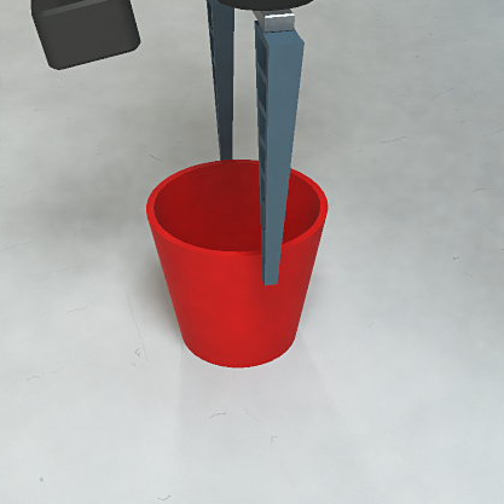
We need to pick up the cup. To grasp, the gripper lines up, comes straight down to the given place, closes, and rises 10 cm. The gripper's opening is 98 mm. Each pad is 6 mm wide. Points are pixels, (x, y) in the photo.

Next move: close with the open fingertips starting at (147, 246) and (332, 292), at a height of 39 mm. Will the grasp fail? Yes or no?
No
